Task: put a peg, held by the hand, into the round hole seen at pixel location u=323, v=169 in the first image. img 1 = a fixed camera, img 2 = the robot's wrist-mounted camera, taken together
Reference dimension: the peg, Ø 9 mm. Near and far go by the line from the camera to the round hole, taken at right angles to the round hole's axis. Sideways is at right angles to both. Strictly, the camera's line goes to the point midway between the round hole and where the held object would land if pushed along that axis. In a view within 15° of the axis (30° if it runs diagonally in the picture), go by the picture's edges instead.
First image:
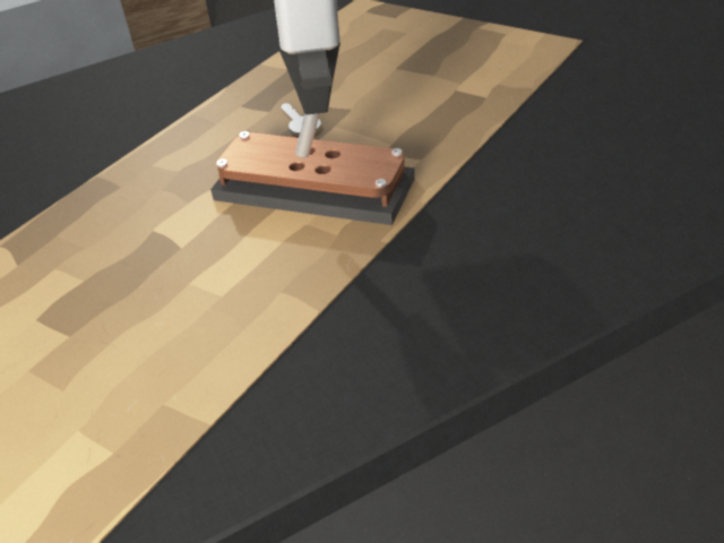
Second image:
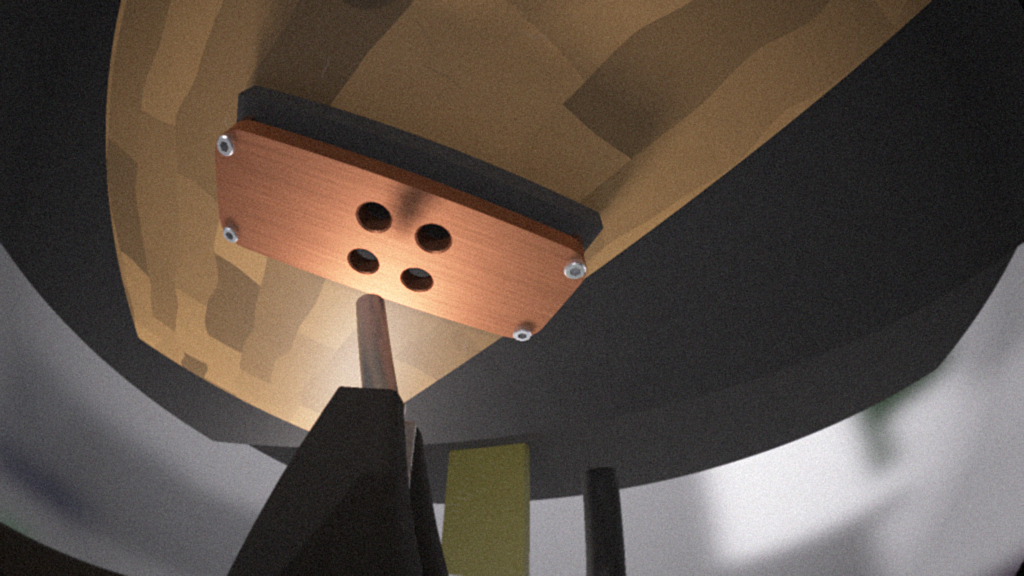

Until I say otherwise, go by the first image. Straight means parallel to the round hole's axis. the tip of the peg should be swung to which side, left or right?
right
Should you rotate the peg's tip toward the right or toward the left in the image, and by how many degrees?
Toward the right, 20°
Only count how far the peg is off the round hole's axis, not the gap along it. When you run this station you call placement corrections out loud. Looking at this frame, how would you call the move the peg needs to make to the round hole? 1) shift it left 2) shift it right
2
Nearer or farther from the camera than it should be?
farther
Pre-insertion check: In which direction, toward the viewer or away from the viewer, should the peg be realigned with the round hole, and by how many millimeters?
Toward the viewer, 2.2 mm
